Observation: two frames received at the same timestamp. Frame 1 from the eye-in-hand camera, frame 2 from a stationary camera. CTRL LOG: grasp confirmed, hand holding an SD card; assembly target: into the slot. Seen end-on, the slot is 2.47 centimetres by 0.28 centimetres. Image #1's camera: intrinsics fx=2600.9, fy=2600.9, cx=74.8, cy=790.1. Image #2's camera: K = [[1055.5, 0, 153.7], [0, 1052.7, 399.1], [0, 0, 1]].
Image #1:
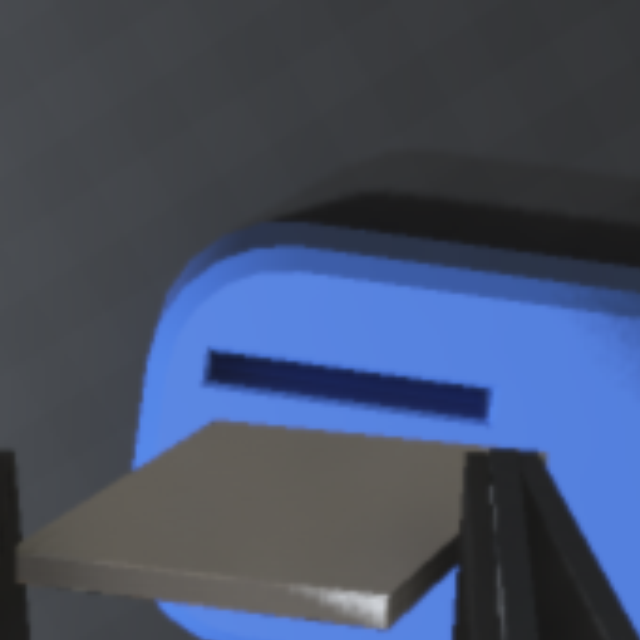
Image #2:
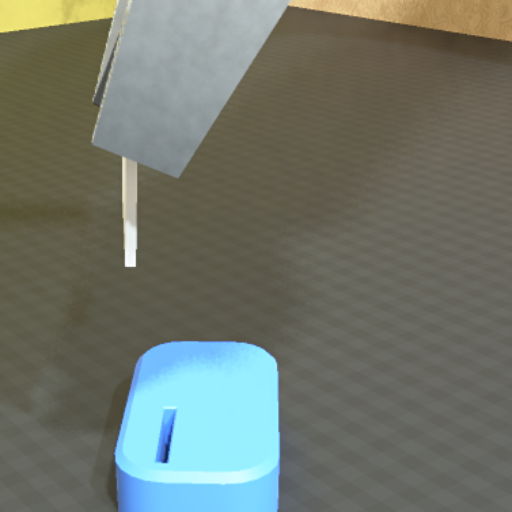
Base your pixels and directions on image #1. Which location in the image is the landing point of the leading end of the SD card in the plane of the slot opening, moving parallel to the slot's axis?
(363, 313)

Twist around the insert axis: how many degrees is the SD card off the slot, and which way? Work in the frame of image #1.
8°, counterclockwise

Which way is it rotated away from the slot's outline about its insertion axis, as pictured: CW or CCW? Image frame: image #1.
CCW

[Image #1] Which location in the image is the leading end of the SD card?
(377, 449)

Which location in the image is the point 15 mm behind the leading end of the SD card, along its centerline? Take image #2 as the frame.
(129, 169)

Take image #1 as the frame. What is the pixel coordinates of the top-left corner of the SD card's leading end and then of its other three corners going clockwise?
(215, 418), (548, 450), (547, 481), (215, 447)

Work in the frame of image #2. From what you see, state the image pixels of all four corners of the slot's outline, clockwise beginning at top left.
(164, 407), (175, 407), (167, 461), (154, 461)

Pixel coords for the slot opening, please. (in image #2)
(165, 433)

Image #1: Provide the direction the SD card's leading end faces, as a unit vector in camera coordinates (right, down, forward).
[0.43, -0.36, 0.82]

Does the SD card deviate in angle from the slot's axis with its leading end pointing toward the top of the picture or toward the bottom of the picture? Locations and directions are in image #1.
up

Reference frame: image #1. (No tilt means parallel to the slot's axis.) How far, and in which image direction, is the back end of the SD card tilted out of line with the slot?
21° to the left

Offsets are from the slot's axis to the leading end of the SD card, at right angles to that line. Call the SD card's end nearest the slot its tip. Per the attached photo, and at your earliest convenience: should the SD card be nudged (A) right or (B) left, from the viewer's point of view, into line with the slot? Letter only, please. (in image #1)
B

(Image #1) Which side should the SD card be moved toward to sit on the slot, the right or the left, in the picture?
left

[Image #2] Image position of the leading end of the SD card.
(128, 228)

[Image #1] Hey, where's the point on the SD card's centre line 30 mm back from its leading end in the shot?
(205, 579)

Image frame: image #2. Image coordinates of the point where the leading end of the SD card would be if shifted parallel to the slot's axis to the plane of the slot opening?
(137, 432)

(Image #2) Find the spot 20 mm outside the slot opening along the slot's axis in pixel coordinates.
(163, 354)

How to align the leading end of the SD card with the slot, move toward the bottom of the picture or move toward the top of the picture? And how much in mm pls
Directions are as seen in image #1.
down, 6.3 mm

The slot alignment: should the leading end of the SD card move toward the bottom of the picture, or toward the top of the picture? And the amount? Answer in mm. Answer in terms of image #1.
down, 6.3 mm

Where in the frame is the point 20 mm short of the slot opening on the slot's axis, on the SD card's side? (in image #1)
(353, 440)

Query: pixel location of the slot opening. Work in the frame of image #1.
(349, 386)
